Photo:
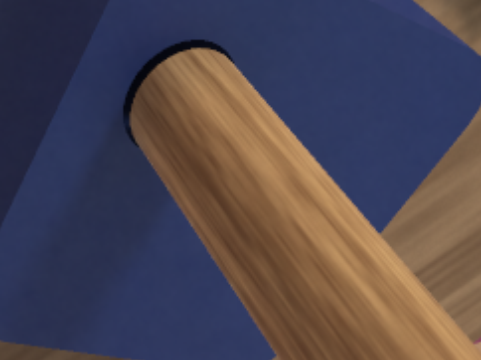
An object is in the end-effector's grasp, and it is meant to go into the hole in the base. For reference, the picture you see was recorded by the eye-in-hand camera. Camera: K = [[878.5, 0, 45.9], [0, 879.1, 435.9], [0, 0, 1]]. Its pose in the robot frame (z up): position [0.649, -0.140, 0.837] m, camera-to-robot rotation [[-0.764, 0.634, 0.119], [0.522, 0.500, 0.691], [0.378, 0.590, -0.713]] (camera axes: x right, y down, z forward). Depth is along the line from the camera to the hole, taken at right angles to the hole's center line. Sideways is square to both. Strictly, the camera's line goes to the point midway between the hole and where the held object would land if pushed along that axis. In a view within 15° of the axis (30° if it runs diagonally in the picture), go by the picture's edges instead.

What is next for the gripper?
It's lined up and straight, so push it straight in.

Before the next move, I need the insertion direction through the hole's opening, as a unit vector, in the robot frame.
[-0.17, -0.12, -0.98]

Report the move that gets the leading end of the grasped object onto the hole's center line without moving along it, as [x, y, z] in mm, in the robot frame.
[0.0, 0.0, 0.0]

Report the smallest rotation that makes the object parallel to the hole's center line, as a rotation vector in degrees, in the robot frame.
[0, 0, 0]
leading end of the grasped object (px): [184, 105]
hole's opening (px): [180, 100]
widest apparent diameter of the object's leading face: 124 px
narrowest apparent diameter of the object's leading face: 91 px
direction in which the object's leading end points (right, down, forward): [-0.30, -0.75, 0.60]
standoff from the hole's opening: 1.4 mm
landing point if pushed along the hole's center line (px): [180, 99]
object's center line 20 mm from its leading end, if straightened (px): [250, 192]
